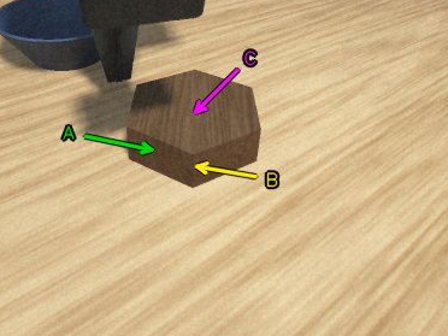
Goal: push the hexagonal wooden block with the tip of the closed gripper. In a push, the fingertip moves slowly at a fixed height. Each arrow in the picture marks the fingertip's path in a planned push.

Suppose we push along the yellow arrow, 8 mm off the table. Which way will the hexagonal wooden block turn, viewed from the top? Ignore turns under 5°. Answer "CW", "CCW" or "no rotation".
CW
